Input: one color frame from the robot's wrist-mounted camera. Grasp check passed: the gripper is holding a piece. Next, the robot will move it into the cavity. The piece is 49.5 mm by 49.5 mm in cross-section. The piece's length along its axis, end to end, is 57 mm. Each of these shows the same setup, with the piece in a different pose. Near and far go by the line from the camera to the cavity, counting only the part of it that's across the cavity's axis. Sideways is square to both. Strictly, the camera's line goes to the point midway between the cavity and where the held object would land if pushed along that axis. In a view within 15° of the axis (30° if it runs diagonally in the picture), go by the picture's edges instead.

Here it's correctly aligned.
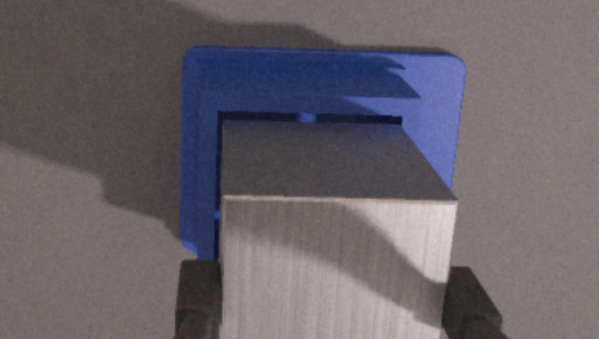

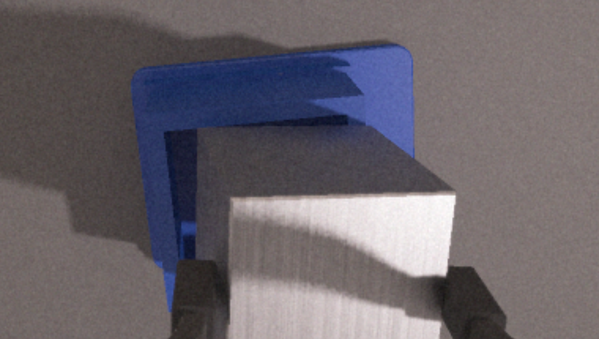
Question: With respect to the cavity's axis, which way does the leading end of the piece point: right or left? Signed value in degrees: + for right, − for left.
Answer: -7
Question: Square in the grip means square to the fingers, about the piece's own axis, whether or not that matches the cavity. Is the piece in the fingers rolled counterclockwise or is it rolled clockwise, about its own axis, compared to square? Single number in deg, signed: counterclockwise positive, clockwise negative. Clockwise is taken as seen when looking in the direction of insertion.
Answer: 0
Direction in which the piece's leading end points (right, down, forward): [-0.15, -0.27, 0.95]

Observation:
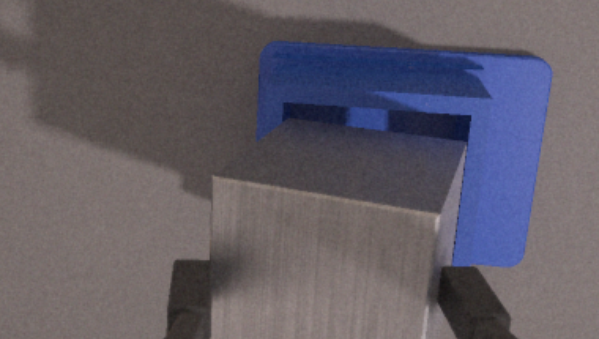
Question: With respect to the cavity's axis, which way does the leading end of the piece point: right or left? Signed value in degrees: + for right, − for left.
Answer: 12
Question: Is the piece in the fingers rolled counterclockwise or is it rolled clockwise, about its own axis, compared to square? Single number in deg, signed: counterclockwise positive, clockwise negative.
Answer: 0
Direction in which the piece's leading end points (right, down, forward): [0.38, -0.25, 0.89]

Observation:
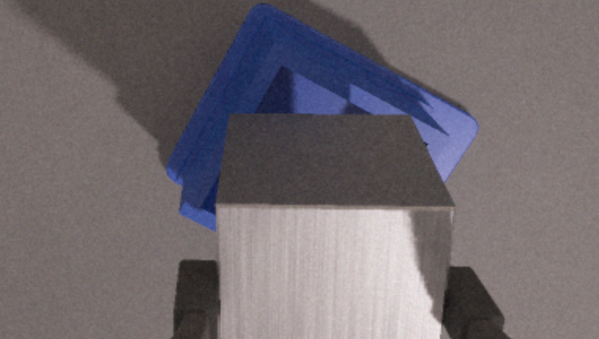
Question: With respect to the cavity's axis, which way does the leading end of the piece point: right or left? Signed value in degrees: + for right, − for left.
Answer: 5
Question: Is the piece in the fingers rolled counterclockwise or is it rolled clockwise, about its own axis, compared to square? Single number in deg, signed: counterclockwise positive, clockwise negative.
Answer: 3
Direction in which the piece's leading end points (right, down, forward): [0.06, -0.37, 0.93]

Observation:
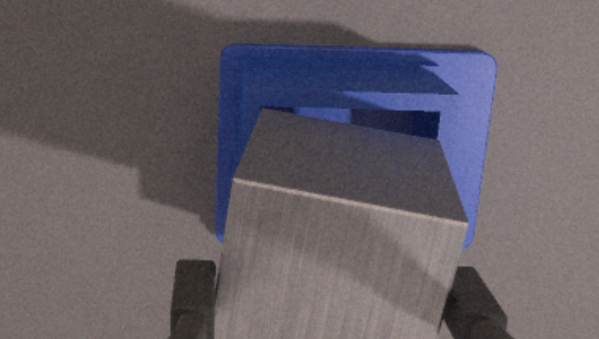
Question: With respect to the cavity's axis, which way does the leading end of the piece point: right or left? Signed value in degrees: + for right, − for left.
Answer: 9
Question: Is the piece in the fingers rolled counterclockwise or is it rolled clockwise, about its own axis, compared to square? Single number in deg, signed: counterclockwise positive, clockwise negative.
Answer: -7
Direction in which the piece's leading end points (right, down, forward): [0.15, -0.30, 0.94]

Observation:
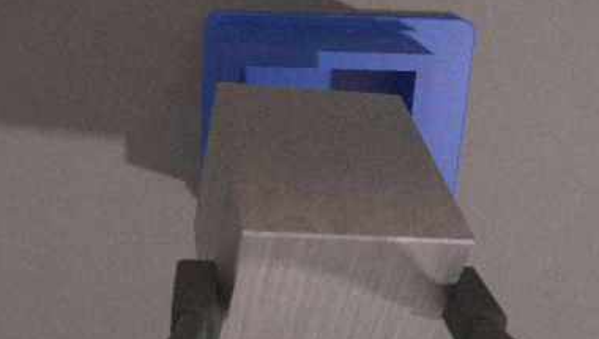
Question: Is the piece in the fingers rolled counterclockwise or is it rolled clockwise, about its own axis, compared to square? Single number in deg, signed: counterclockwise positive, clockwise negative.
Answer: -7
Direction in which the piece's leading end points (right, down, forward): [-0.10, -0.58, 0.81]

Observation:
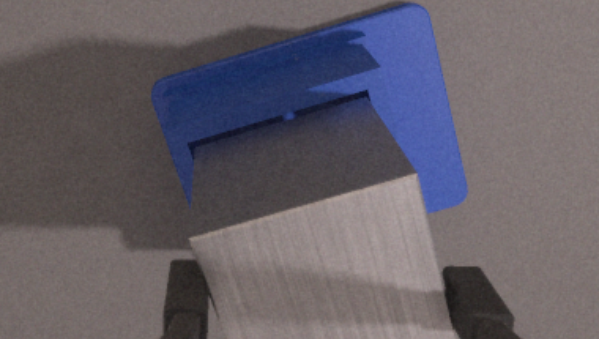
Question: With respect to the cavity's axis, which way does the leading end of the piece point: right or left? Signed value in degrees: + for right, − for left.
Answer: 0
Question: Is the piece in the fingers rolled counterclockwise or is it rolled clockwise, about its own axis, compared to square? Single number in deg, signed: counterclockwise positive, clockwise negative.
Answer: 19
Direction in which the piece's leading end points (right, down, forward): [-0.01, -0.33, 0.94]

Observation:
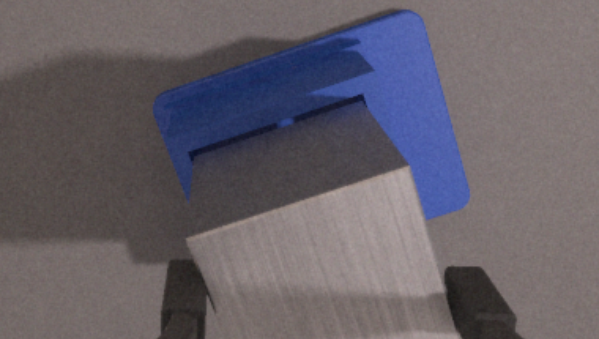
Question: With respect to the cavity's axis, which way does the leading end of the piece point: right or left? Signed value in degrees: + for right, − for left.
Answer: 0
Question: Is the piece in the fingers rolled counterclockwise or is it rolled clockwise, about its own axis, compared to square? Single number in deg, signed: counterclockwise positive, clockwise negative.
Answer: 21
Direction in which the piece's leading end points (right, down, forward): [-0.01, -0.29, 0.96]
